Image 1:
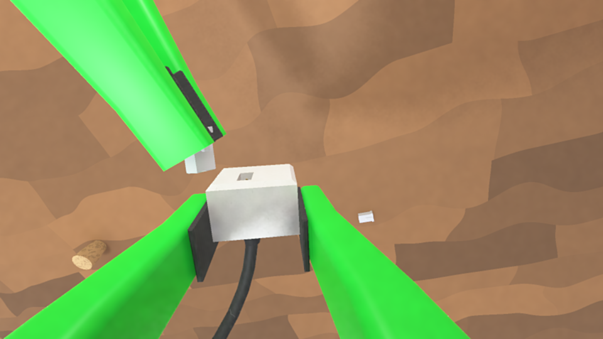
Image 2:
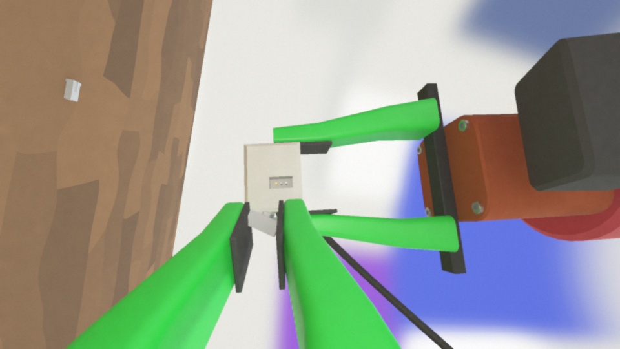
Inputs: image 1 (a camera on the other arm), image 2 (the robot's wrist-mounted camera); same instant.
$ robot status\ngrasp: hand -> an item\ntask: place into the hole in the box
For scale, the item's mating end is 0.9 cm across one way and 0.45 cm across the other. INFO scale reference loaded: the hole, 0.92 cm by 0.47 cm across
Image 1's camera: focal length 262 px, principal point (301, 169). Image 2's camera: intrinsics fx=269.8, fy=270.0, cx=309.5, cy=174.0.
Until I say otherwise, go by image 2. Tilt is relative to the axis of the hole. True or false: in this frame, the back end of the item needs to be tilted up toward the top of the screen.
True
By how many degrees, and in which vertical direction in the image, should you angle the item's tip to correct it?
2° down
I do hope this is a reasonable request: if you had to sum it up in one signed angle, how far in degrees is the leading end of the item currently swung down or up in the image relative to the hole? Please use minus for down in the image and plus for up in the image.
+2°
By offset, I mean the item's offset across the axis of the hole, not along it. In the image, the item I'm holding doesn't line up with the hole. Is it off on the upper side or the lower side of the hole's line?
lower
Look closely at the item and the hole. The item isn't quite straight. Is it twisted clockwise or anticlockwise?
clockwise
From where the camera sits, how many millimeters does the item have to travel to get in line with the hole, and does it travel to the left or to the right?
3.2 mm, to the right
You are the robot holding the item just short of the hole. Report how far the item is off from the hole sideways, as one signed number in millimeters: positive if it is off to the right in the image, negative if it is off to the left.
-3.2 mm
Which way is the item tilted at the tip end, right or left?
Right
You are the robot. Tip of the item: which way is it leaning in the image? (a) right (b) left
a
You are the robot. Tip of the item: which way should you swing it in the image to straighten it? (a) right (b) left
b
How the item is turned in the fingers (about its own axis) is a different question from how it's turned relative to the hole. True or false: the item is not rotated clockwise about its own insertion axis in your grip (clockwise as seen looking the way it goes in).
False
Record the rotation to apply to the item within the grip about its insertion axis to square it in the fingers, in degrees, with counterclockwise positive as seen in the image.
+27°
